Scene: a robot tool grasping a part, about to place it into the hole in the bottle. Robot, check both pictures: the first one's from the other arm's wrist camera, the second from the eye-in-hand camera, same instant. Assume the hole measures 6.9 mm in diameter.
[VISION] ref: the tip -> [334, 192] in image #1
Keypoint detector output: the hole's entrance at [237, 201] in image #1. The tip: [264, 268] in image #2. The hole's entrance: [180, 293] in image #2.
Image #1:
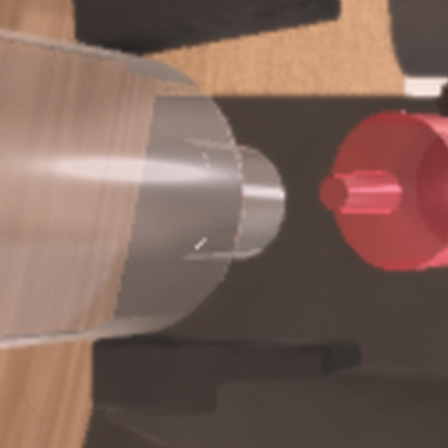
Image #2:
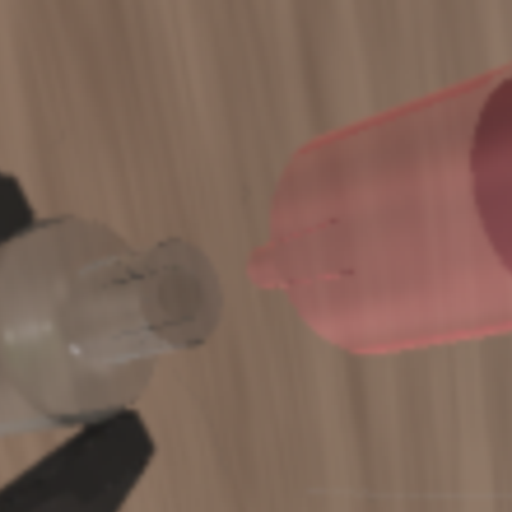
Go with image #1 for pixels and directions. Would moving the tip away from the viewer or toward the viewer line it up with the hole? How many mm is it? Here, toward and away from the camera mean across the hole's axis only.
3.6 mm away
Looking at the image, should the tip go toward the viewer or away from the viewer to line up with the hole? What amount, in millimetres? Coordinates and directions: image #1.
3.6 mm away
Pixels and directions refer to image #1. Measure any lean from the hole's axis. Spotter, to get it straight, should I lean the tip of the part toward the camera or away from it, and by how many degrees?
Toward the camera, 6°
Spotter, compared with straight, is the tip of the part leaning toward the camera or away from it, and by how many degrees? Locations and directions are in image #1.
Away from the camera, 6°
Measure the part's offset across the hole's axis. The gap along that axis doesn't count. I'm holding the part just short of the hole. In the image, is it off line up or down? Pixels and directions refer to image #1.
up
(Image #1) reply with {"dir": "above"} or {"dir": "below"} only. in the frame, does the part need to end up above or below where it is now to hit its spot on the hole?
{"dir": "below"}
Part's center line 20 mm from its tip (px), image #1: [403, 191]
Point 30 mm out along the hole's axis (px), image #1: [341, 209]
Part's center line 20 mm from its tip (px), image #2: [381, 235]
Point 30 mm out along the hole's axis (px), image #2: [357, 249]
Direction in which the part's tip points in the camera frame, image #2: [-0.47, 0.12, 0.88]
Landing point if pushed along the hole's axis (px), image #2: [154, 295]
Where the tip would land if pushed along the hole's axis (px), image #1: [263, 185]
